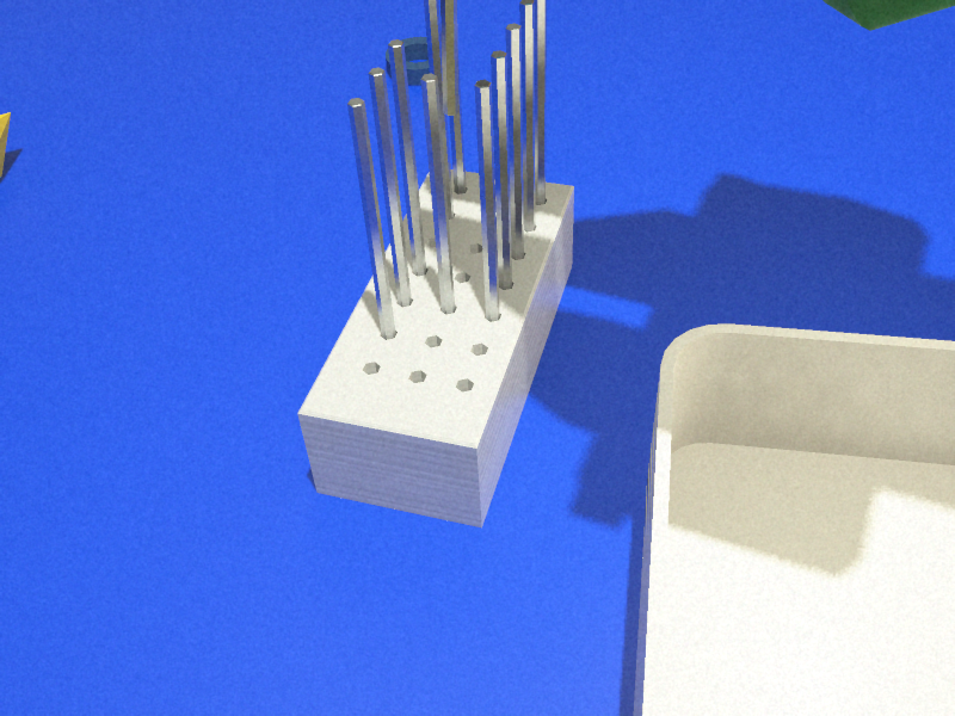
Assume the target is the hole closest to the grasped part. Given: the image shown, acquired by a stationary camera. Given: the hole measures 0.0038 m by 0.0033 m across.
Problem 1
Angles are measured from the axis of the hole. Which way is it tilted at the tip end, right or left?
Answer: left
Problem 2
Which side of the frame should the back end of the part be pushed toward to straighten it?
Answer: Left
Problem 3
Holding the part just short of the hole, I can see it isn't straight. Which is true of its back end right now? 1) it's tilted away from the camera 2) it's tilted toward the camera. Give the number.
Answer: 1
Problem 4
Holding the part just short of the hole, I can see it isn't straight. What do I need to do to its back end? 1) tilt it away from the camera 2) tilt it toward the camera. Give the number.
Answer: 2
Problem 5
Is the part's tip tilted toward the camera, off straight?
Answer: Yes.
